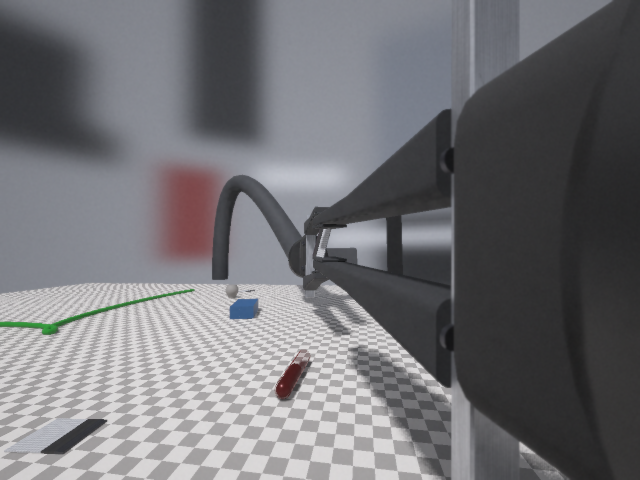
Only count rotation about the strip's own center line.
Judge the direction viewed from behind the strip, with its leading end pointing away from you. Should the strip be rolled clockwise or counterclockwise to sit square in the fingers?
Counterclockwise
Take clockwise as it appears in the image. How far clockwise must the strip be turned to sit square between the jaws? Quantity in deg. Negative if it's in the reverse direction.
-16
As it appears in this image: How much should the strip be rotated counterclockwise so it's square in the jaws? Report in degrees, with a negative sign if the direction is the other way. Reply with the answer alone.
16
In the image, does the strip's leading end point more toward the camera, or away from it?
Away
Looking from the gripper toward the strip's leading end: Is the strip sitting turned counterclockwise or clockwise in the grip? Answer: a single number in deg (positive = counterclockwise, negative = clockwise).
-16
